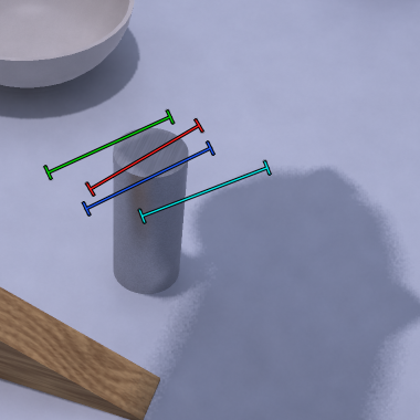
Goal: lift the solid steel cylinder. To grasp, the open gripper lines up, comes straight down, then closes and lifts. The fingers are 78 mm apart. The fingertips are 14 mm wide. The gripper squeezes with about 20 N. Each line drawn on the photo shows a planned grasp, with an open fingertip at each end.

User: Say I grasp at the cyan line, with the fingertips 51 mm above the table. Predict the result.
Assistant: A finger hits the solid steel cylinder on the way in.
